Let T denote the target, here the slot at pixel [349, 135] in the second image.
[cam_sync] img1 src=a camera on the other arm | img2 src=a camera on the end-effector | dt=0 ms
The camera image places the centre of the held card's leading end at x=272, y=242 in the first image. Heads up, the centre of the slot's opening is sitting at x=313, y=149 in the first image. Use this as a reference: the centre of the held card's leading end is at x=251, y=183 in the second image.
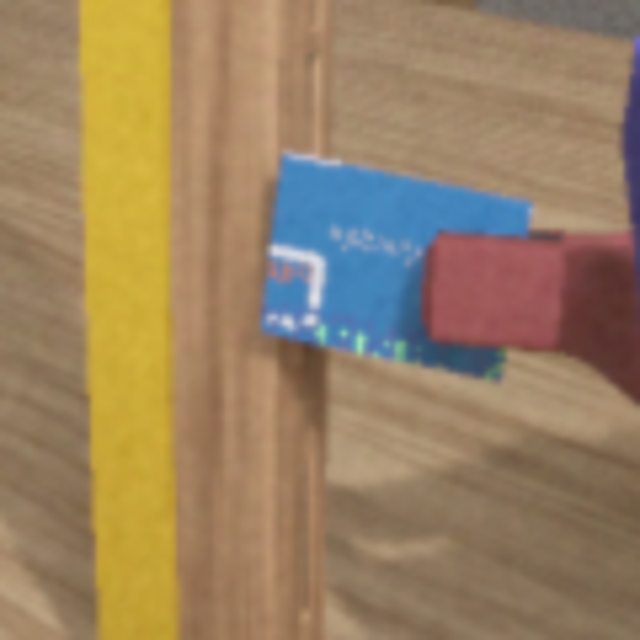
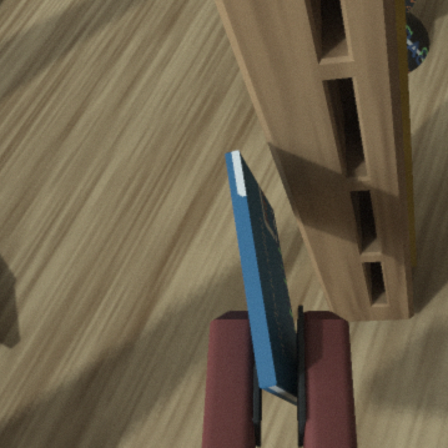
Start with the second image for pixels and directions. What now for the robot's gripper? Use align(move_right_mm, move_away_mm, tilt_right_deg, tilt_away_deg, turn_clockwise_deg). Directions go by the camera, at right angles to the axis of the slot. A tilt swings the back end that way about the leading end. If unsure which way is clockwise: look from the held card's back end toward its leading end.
align(14.8, -11.0, -11, -5, 1)
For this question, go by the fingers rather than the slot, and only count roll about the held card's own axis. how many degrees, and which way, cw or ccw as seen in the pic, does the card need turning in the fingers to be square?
12° cw
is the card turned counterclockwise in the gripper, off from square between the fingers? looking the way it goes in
yes
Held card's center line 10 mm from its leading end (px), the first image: x=347, y=258
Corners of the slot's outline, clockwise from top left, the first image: x=309, y=59, x=319, y=55, x=316, y=235, x=306, y=241
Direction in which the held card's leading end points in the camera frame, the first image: [-0.97, -0.20, 0.15]
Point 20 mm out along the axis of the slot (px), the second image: x=355, y=265
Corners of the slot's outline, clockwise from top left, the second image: x=326, y=82, x=352, y=79, x=367, y=178, x=346, y=180
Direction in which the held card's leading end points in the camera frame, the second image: [-0.17, -0.86, 0.49]
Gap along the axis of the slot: 1.8 mm
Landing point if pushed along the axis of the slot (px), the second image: x=251, y=174
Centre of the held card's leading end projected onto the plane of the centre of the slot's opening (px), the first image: x=259, y=241
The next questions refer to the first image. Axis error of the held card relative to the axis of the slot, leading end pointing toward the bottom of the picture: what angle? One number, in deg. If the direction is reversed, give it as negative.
-4
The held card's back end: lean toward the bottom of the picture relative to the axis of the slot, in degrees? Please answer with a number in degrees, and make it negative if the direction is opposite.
4
